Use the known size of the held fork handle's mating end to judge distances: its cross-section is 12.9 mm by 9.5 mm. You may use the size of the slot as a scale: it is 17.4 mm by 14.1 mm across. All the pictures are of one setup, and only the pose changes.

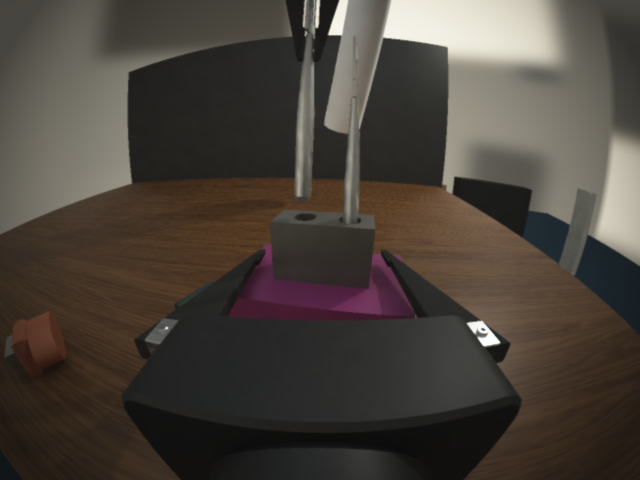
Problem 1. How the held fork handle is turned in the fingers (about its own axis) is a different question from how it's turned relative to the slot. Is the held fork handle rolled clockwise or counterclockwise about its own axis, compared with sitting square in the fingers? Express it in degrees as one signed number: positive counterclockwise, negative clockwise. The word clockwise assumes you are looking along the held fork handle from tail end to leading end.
-13
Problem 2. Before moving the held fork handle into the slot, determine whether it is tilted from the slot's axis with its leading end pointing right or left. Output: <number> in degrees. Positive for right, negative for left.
-2
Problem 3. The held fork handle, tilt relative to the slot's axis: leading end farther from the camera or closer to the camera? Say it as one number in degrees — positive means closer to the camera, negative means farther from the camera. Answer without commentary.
3

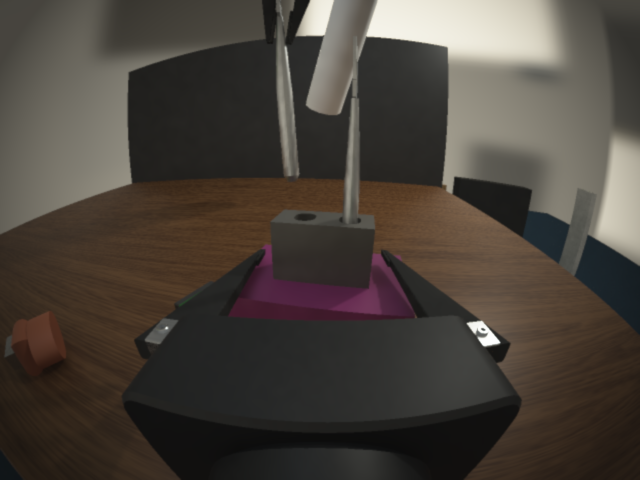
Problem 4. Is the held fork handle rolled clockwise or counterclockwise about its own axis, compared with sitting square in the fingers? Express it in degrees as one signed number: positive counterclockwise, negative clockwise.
0
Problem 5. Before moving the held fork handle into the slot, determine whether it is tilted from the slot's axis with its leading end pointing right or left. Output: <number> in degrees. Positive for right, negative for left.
5
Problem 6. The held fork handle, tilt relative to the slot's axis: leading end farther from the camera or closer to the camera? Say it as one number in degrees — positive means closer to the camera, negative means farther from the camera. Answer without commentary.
1

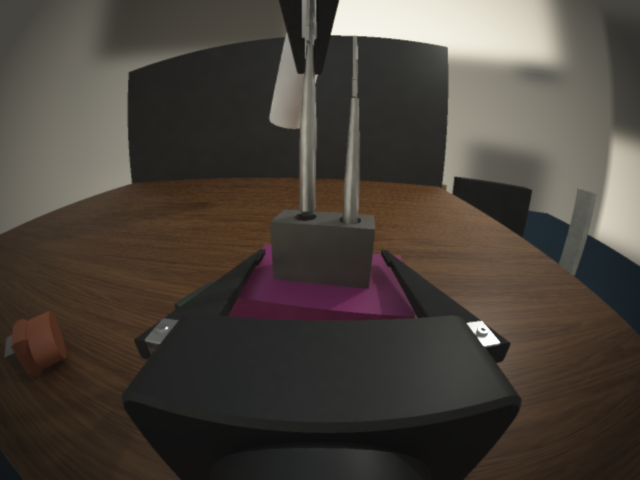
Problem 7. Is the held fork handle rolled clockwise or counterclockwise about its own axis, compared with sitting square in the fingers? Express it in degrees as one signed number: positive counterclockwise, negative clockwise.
-26
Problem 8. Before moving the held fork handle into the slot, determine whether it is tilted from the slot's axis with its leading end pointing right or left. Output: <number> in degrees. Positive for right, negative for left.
0
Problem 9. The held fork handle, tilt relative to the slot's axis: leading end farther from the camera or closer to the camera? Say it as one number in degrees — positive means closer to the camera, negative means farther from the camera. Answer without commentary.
0

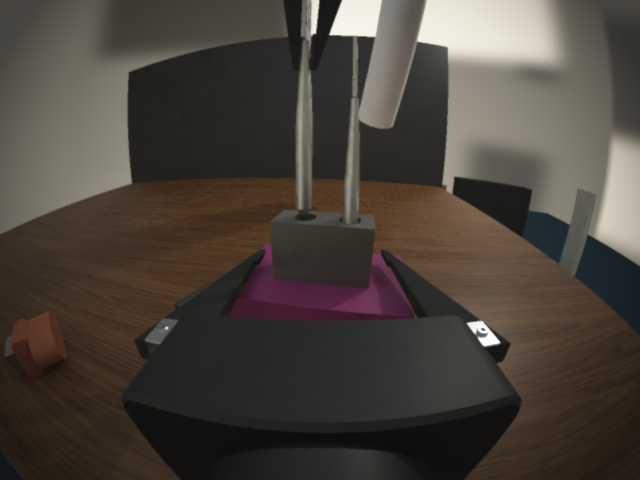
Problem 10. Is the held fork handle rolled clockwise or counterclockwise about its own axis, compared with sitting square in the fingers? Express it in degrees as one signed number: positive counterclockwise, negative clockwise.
0
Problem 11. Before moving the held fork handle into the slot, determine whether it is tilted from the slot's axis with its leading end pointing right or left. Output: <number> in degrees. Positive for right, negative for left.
0
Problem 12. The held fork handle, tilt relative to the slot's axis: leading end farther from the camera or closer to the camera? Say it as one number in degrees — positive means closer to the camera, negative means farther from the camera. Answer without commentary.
0

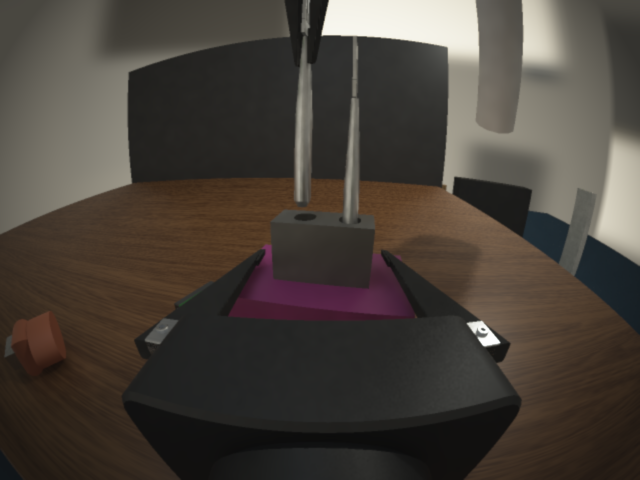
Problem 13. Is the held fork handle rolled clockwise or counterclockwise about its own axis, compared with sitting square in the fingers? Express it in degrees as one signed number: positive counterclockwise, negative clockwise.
32
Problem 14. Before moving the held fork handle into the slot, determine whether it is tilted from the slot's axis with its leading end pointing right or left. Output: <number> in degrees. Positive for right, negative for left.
-1
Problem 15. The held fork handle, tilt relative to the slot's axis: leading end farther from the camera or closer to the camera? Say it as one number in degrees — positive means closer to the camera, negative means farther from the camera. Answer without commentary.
2

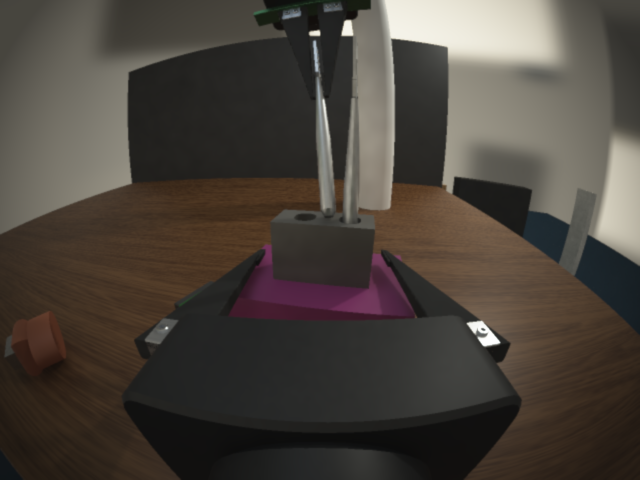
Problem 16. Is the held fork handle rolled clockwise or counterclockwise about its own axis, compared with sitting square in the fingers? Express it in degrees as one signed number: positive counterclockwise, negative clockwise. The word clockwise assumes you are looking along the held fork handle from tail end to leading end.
2
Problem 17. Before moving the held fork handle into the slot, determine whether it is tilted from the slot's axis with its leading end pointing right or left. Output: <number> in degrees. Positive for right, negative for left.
4
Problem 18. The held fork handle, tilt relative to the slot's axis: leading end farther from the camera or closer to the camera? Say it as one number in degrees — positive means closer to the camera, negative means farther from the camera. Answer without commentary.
28

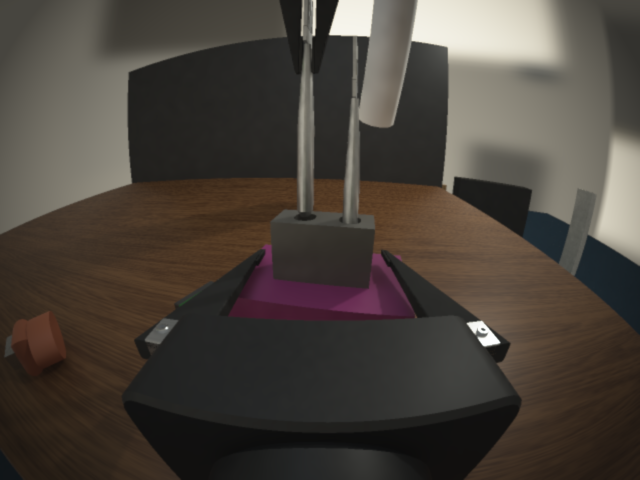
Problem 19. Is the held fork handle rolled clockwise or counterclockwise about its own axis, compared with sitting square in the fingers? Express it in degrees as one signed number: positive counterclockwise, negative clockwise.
0
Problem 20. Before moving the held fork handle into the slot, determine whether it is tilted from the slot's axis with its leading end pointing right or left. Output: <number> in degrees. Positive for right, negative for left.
0
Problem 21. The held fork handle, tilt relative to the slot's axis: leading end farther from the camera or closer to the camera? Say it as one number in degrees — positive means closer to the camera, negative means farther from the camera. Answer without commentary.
0

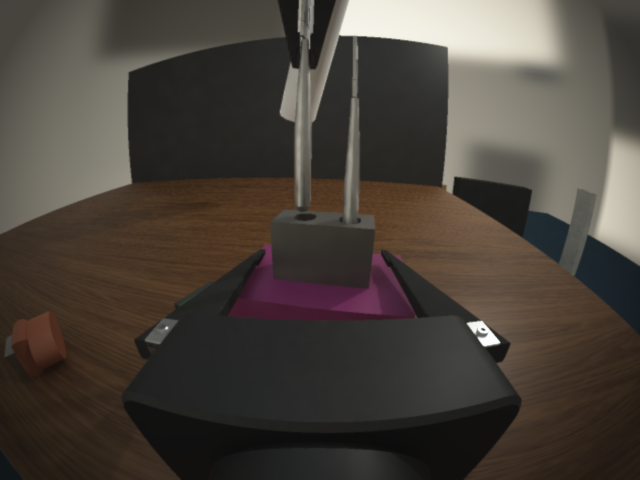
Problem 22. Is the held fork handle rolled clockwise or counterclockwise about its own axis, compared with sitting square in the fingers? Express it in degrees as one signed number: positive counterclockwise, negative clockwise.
-22
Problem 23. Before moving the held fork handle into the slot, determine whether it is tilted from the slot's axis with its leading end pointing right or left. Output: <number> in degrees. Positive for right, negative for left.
0
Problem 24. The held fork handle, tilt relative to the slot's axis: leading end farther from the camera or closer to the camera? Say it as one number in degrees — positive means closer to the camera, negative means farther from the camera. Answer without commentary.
0
